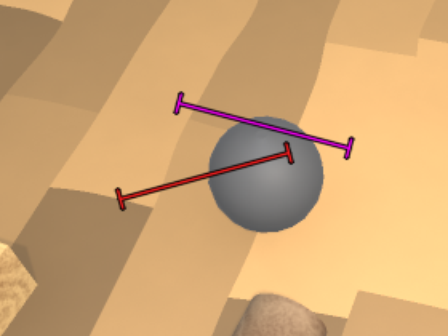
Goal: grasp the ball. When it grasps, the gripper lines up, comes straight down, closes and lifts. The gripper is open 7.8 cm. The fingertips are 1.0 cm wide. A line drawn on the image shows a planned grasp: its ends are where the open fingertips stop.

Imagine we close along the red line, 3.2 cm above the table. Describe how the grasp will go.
A finger hits the ball on the way in.
